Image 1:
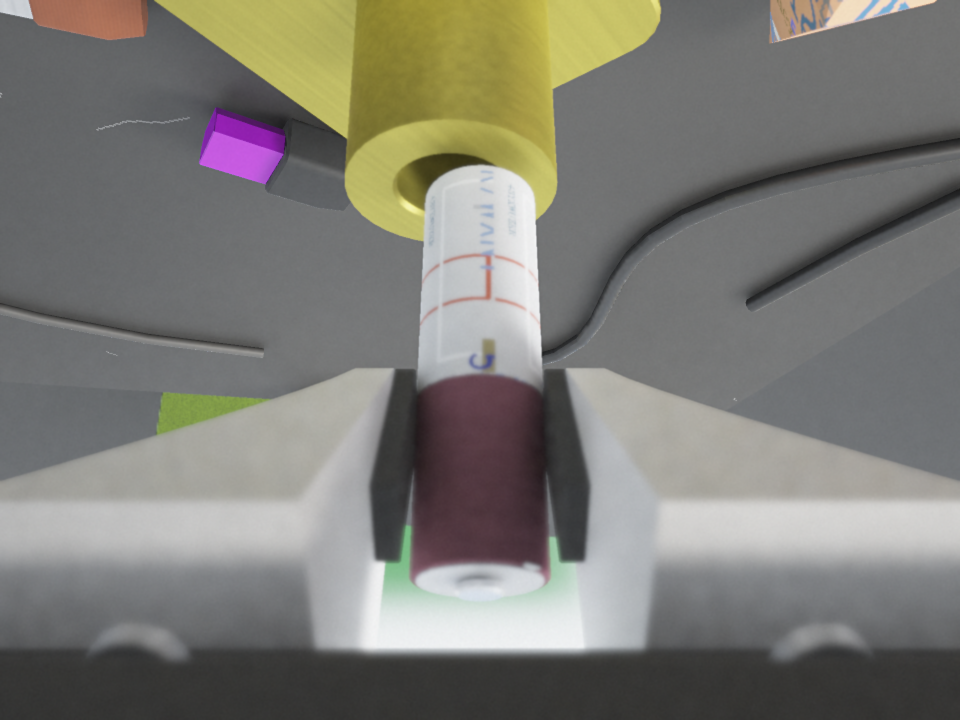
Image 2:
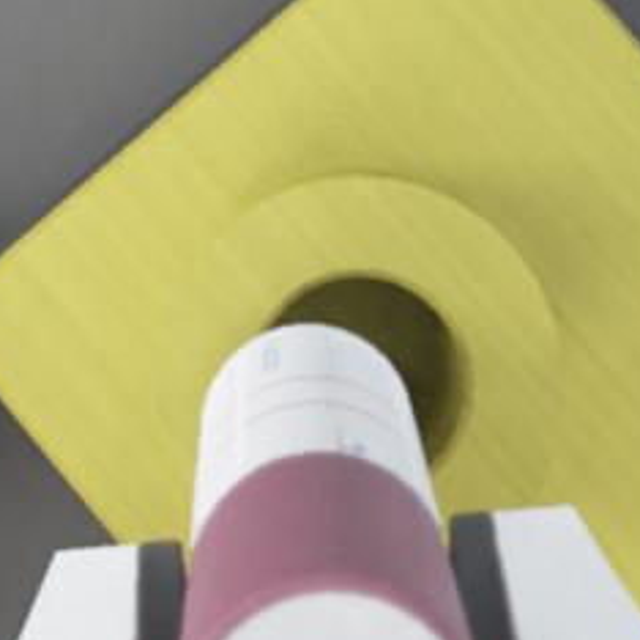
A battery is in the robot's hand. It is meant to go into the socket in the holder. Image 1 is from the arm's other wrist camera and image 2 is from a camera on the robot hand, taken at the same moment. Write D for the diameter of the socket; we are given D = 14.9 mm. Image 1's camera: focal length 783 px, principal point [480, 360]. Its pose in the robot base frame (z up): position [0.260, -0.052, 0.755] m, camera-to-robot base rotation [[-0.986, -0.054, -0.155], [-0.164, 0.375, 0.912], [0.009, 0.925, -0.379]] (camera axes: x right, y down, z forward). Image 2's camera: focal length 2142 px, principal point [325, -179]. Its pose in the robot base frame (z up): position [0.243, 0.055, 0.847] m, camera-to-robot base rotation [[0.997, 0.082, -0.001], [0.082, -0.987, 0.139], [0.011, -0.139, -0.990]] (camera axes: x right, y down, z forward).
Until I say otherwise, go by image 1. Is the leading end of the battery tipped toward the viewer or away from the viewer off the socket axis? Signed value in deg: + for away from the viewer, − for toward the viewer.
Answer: 8
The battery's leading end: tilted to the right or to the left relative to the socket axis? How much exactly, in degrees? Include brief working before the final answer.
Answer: Leading end at [479, 201]
50 mm back along its center line: [479, 582]
If it were straight, that would be at [484, 594]
The difference has a component of 5.1 px to the left
At about 9.58 px/mm, that's 5.1 / 9.58 = 0.5 mm
Its tail end leans asin(0.5 / 50) = 1° that way, so its leading end points to the right
Answer: Right, 1°
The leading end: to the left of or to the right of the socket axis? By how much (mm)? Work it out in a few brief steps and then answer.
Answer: Leading end at [479, 201], socket at [451, 189]
Gap along the axis ≈ 3.5 mm
Pushed straight in, it lands at [479, 179]
Its miss has a component of 28.4 px to the right
Scale that way ≈ 7.39 px/mm
Offset = 28.4 / 7.39 = 3.8 mm
Answer: Right, 3.8 mm
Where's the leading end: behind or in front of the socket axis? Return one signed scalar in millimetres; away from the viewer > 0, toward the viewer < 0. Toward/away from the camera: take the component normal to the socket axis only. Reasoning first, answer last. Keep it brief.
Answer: Leading end at [479, 201], socket at [451, 189]
Gap along the axis ≈ 3.5 mm
Pushed straight in, it lands at [479, 179]
Its miss has a component of 9.5 px toward the viewer
Scale that way ≈ 4.33 px/mm
Offset = 9.5 / 4.33 = 2.2 mm
Answer: -2.2
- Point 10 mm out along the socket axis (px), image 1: [450, 253]
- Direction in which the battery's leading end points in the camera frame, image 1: [0.00, -0.87, 0.50]
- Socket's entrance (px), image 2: [359, 385]
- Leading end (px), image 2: [307, 428]
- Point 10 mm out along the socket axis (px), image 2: [364, 403]
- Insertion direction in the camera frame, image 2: [-0.01, 0.14, 0.99]
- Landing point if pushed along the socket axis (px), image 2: [307, 421]
